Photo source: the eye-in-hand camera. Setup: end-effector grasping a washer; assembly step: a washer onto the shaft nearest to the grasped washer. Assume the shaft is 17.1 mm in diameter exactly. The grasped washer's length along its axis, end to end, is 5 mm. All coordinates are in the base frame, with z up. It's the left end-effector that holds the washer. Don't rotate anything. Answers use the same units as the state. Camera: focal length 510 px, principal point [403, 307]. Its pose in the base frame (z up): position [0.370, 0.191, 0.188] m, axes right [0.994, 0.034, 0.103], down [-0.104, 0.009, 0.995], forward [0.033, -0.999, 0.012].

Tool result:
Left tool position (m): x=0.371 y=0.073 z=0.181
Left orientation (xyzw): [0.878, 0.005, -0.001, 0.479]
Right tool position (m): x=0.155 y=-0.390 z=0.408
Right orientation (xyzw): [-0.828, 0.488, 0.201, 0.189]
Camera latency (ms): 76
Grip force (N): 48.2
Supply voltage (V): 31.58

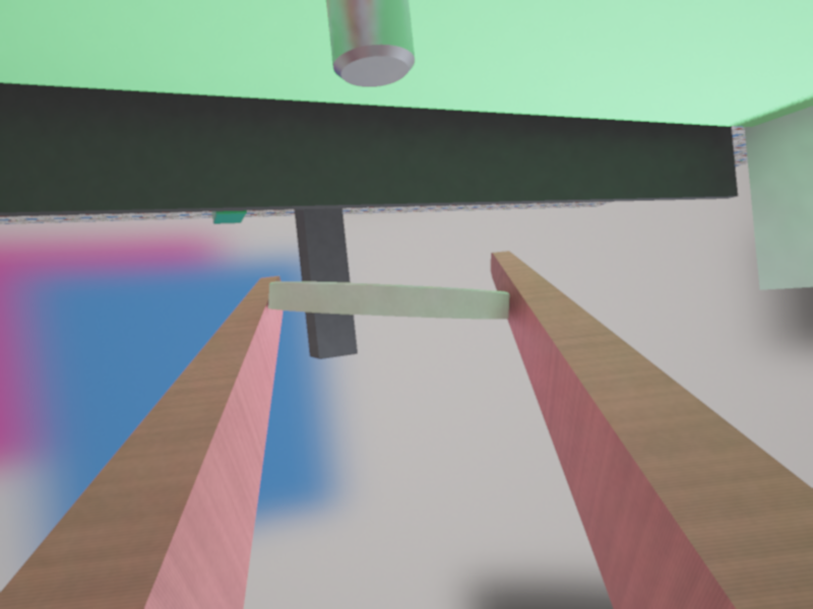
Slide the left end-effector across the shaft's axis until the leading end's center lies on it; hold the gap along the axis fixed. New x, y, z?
x=0.372 y=0.074 z=0.181

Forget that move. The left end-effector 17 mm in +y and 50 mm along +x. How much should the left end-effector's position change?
x=0.050 y=0.017 z=0.000

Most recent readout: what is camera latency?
76 ms
